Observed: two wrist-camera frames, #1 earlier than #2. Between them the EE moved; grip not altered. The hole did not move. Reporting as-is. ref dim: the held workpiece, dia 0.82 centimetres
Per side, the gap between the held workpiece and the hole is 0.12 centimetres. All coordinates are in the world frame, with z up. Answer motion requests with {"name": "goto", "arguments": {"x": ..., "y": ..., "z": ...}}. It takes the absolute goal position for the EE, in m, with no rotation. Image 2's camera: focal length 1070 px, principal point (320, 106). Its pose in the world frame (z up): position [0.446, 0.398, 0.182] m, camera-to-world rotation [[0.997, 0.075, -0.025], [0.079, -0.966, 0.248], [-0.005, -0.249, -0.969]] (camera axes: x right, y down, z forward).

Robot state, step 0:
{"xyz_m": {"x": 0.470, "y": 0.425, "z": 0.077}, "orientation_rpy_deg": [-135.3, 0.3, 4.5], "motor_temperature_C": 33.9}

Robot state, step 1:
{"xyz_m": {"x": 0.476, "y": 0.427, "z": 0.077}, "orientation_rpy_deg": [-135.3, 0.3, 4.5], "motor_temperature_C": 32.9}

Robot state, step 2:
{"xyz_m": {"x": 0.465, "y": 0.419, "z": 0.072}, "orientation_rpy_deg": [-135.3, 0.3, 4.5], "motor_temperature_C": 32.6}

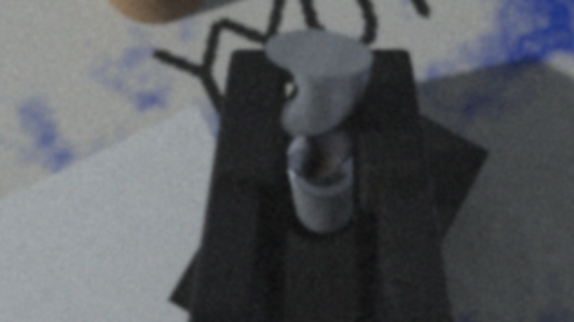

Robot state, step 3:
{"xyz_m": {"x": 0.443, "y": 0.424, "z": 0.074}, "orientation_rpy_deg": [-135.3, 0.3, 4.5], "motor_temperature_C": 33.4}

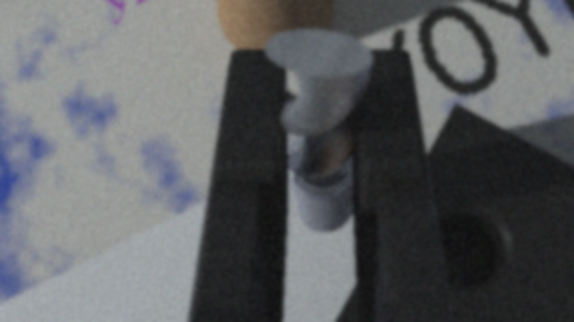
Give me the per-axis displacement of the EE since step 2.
{"x": -0.022, "y": 0.005, "z": 0.002}
